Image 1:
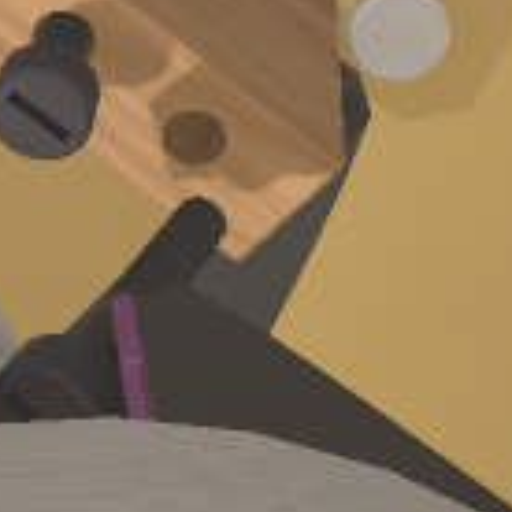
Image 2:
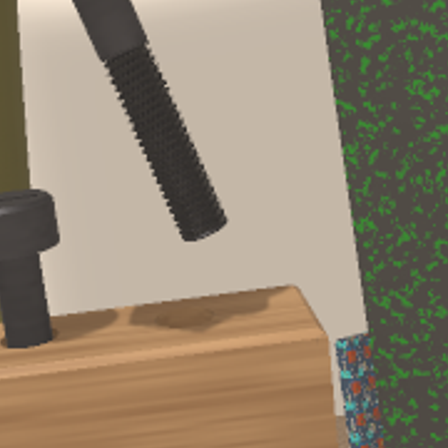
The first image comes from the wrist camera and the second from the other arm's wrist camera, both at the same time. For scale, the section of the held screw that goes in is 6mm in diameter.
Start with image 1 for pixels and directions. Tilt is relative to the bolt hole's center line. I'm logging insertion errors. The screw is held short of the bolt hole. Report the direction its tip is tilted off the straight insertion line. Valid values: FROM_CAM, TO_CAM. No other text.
FROM_CAM
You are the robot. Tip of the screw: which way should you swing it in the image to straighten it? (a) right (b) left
b
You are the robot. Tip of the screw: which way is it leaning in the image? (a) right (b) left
a
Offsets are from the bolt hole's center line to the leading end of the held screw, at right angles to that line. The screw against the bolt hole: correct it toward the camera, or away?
toward the camera
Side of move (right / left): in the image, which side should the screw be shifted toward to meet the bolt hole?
Left
